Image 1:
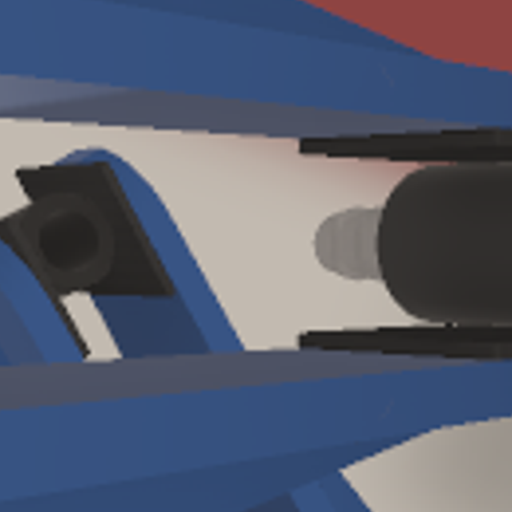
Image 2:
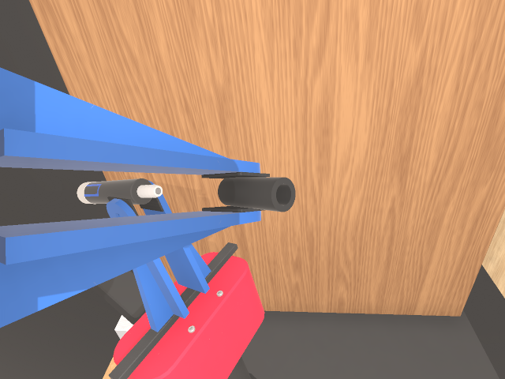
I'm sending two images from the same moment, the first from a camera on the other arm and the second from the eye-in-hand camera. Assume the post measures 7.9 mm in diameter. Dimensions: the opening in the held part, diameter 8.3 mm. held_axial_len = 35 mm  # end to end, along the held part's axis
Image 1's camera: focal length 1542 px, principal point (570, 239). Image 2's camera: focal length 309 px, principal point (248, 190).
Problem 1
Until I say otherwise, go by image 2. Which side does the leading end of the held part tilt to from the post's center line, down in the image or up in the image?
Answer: Up
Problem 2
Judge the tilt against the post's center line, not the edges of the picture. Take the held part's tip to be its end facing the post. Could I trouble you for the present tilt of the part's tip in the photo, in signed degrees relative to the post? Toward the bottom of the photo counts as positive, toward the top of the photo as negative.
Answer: -3°
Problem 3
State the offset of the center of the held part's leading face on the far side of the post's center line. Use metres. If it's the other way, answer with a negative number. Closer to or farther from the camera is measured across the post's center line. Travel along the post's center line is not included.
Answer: 0.0009
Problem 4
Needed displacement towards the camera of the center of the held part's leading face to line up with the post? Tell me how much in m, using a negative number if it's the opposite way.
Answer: 0.0009
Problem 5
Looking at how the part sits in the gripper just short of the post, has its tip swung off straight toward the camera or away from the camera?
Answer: Its tip has swung 12° away from the camera.
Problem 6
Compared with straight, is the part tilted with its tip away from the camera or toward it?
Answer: It's tilted with its tip away from the camera.
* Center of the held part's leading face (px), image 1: (69, 240)
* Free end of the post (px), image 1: (336, 243)
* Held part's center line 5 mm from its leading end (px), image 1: (52, 248)
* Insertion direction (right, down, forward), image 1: [0.73, 0.00, -0.68]
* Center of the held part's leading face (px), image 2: (229, 191)
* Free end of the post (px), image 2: (158, 191)
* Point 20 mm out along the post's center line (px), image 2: (180, 190)
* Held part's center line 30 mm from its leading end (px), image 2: (274, 194)
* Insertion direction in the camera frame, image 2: [-0.78, 0.02, 0.62]
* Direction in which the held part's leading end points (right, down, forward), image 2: [-0.64, -0.03, 0.77]
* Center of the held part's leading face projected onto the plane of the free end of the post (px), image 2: (159, 192)
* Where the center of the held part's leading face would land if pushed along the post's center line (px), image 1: (326, 241)
